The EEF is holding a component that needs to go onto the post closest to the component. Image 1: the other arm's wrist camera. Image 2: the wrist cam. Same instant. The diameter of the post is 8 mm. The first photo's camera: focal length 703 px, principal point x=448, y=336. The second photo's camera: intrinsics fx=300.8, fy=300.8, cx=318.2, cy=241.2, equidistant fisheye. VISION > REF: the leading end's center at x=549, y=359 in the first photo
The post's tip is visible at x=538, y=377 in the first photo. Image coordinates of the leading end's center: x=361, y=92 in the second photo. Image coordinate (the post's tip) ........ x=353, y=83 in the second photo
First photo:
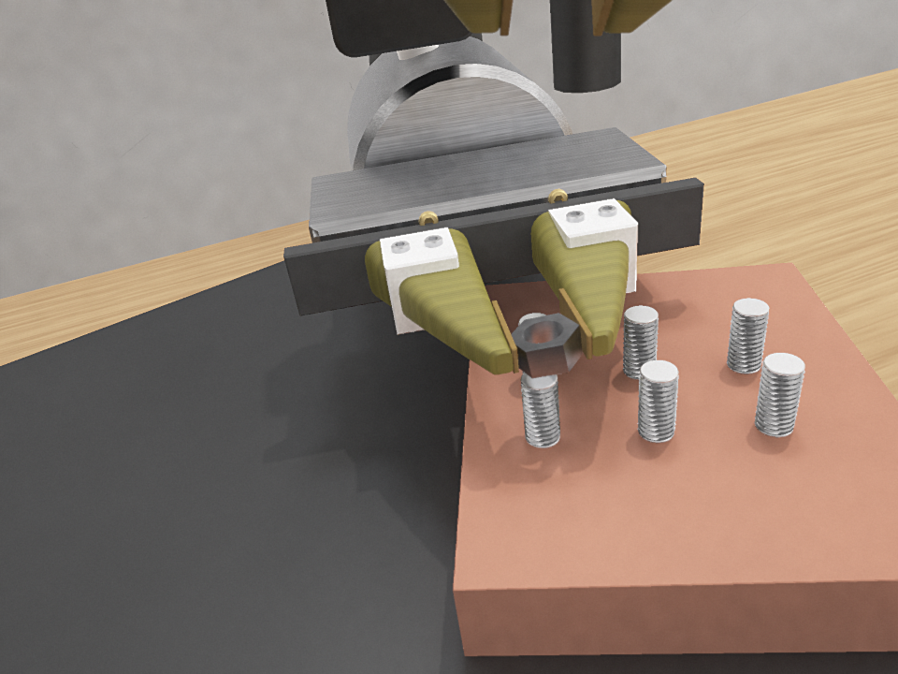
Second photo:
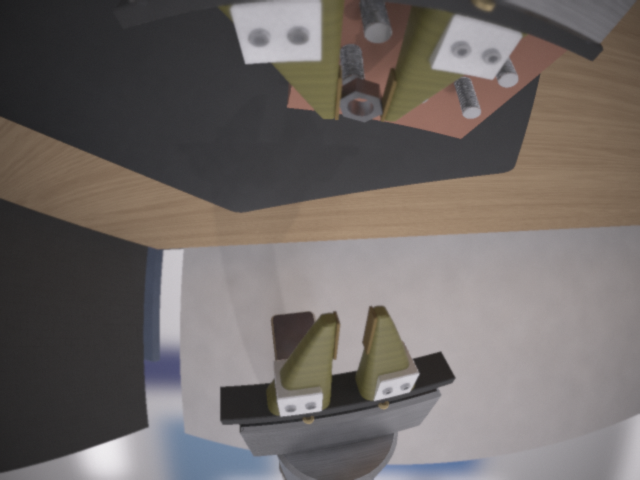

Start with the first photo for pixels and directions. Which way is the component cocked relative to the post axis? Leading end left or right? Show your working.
Leading end at x=549, y=359
10 mm back along its center line: x=539, y=318
If it were straight, that would be at x=547, y=318
The difference has a component of 7.2 px left
At about 5.02 px/mm, that's 7.2 / 5.02 = 1.4 mm
Its rear end leans asin(1.4 / 10) = 8° that way, so its leading end points right
Answer: Right

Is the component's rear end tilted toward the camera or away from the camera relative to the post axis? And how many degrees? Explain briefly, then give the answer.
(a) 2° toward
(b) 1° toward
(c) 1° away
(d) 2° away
Leading end at x=549, y=359
10 mm back along its center line: x=539, y=318
If it were straight, that would be at x=547, y=318
The difference has a component of 0.8 px away from the camera
At about 2.6 px/mm, that's 0.8 / 2.6 = 0.3 mm
Its rear end leans asin(0.3 / 10) = 2° that way, so its leading end points toward the camera
Answer: d

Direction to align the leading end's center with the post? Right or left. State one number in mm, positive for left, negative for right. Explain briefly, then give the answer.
Leading end at x=549, y=359, post at x=538, y=377
Gap along the axis ≈ 4.1 mm
Pushed straight on, it lands at x=550, y=375
Its miss has a component of 11.2 px right
Scale that way ≈ 4.77 px/mm
Offset = 11.2 / 4.77 = 2.3 mm
Answer: +2.3

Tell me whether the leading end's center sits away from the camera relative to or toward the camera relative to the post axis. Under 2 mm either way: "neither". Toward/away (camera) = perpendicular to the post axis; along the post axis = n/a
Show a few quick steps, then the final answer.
The first photo: leading end at x=549, y=359, post at x=538, y=377
The second photo: leading end at x=361, y=92, post at x=353, y=83
Let g be the gap along the axis, d the offset away from the first photo's camera, and s the offset to the right in the first photo
s ≈ 2.3 mm
In the first photo it looks 3.6 mm out along the axis: 0.81 g + 0.59 d - 0.01 s = 3.6
In the second photo it looks 3.3 mm out along the axis: 0.74 g - 0.62 d + 0.25 s = 3.3
Solving: g = 4.1 mm, d = 0.5 mm
Answer: neither
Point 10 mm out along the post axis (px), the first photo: x=536, y=337
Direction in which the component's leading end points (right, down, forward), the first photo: [0.26, 0.84, 0.48]
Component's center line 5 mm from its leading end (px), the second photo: x=360, y=103
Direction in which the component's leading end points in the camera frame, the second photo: [0.13, -0.95, 0.27]
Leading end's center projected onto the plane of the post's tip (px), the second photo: x=360, y=83
